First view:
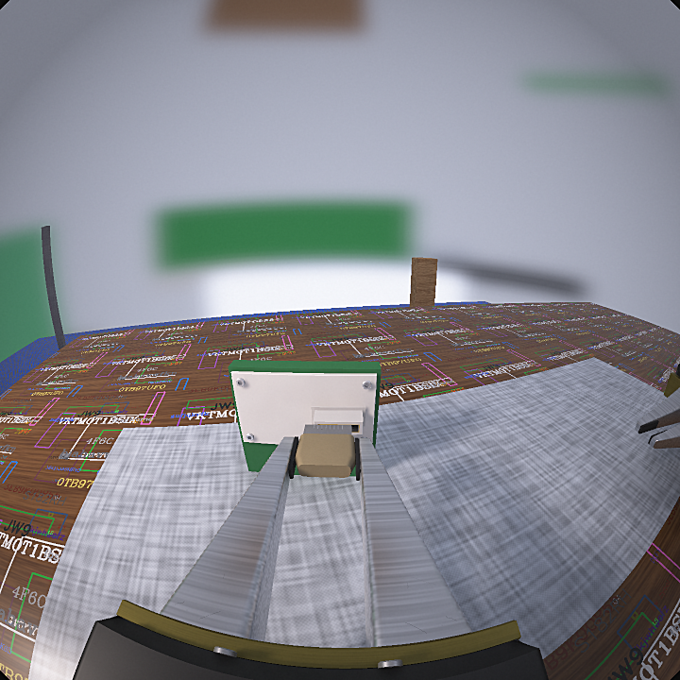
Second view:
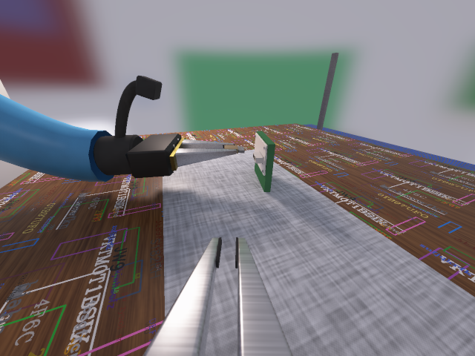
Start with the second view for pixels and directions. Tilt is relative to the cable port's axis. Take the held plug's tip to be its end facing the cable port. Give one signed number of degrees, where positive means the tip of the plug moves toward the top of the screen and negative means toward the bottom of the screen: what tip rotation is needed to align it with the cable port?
3.6
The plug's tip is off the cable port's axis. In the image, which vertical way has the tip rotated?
Down
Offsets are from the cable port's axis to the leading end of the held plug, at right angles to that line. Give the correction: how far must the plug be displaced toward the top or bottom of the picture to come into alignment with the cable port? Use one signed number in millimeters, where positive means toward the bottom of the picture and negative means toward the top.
+13.6 mm
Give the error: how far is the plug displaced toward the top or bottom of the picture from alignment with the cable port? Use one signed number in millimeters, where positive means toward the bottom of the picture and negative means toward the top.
-13.6 mm
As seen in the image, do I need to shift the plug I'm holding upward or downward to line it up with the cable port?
downward
